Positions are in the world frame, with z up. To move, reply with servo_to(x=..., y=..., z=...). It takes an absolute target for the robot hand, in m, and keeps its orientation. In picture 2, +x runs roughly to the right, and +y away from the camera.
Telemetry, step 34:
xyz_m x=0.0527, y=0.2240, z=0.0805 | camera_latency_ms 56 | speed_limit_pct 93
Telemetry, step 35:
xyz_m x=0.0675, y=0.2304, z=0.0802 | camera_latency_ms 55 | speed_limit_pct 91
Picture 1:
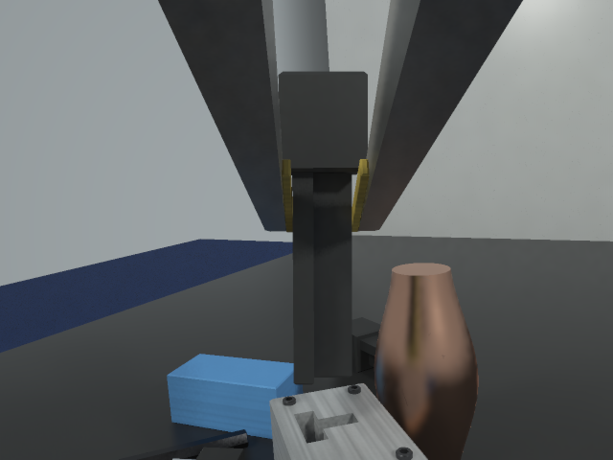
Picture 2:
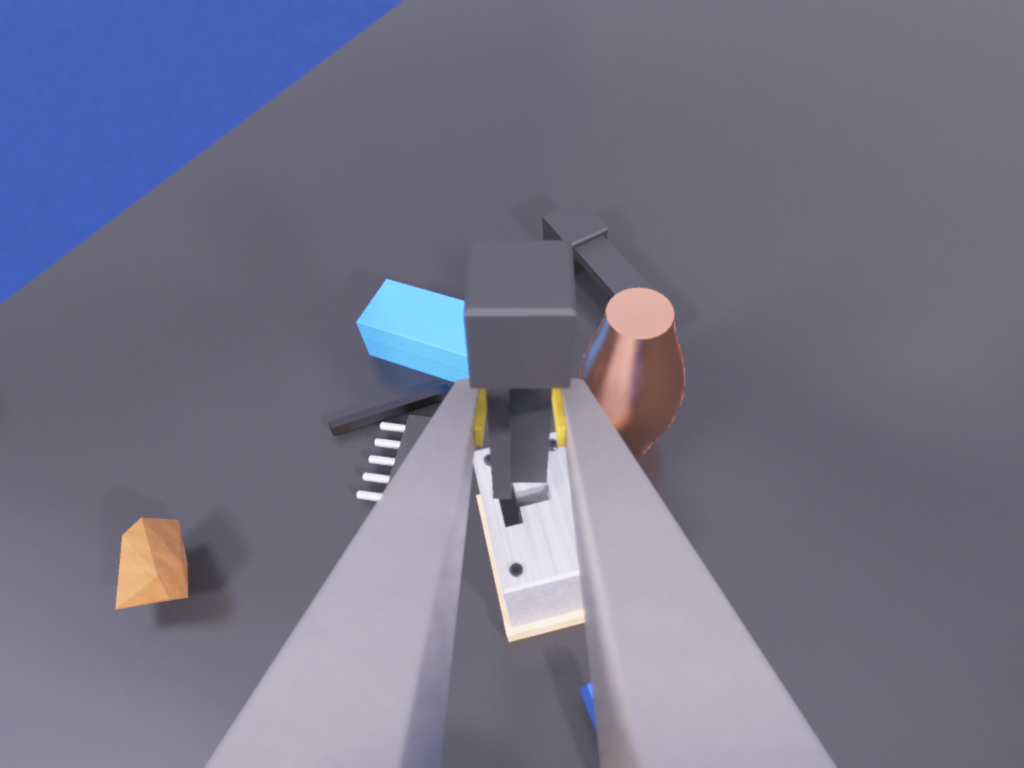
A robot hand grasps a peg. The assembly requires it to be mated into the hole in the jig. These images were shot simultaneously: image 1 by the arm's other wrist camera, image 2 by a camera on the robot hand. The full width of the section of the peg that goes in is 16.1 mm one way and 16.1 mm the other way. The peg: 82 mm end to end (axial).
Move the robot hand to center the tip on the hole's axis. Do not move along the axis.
servo_to(x=0.0681, y=0.2299, z=0.0802)
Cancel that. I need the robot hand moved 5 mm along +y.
servo_to(x=0.0675, y=0.2354, z=0.0802)
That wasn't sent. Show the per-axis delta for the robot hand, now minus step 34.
x=0.0148, y=0.0064, z=-0.0003
